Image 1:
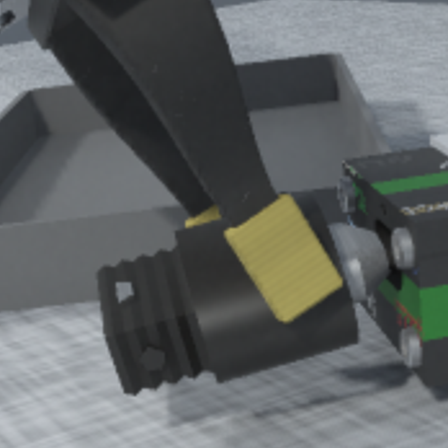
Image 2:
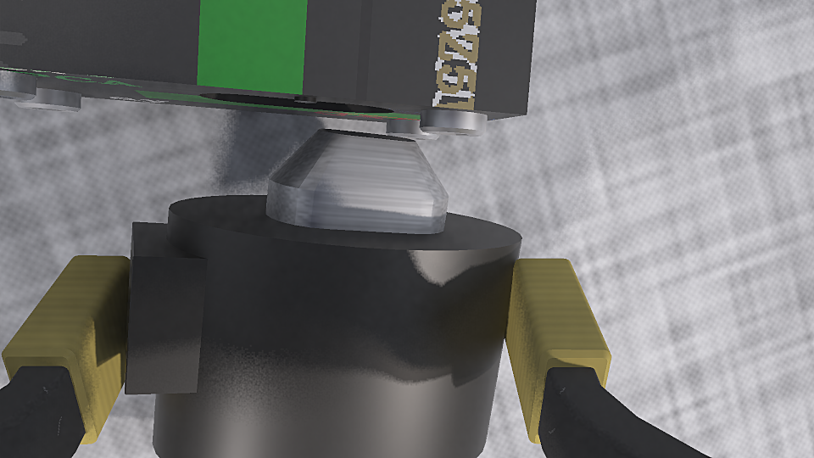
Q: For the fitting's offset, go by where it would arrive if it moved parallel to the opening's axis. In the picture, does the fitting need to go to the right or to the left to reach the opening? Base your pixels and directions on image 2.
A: It needs to go to the left.

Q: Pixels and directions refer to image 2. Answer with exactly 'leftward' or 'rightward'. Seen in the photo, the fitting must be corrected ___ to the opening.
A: leftward

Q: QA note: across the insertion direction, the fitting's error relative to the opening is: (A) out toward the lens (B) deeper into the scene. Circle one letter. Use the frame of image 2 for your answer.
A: A

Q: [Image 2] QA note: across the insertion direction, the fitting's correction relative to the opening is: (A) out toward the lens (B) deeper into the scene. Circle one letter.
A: B

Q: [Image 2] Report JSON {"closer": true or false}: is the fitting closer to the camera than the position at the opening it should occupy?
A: {"closer": true}

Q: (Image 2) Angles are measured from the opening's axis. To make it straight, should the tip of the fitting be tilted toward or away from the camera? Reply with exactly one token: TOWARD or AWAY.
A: AWAY

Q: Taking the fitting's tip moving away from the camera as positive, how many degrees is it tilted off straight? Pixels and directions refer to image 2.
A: -7°

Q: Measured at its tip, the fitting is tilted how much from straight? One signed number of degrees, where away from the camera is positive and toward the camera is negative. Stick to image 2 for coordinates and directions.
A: -7°

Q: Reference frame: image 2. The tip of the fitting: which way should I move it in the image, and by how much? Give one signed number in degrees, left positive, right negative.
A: 3°

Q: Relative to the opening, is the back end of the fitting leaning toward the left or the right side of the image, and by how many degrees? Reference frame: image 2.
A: Toward the left side, 3 degrees
